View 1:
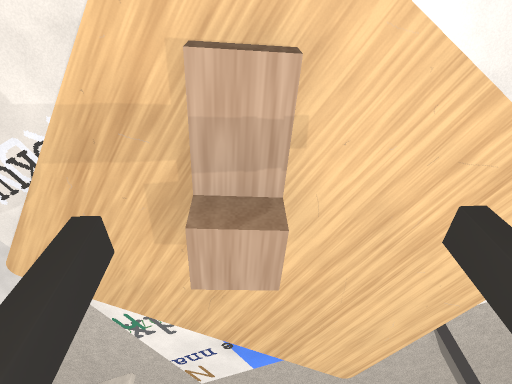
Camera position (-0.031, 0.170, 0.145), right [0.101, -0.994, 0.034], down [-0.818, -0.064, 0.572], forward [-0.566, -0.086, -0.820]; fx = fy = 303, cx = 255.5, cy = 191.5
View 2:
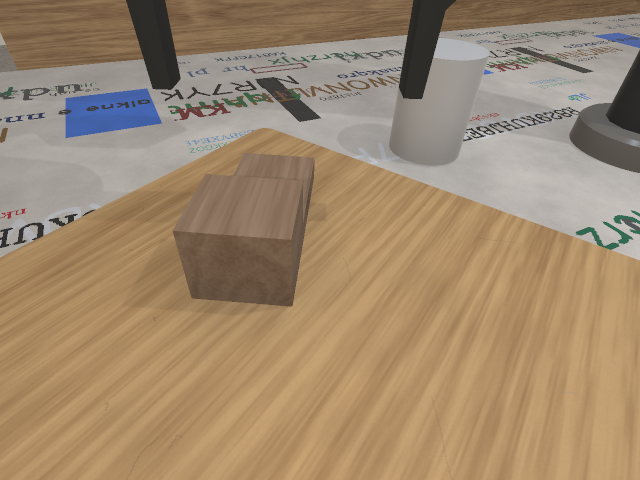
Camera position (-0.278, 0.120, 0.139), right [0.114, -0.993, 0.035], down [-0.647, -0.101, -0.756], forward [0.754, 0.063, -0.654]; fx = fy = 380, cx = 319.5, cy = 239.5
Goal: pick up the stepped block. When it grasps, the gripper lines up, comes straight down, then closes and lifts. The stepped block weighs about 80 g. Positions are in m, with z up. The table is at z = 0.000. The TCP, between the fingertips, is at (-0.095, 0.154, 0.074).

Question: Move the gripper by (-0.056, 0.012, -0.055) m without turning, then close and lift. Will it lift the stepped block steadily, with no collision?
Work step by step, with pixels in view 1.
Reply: Open fingertips: (139, 239) and (330, 234)
Their height above the table: 0.018 m
Way in: clear.
The fingers overlap it by 0.023 m from their tips.
Width at the pads: 0.048 m
Once gripped, the pads press on it about 5° from head-on.
Weight: about 80 g
Center of mass: (238, 198), 0.025 m horizontally from the middle of where it's gripped
The pads can hold that.
Answer: Yes.
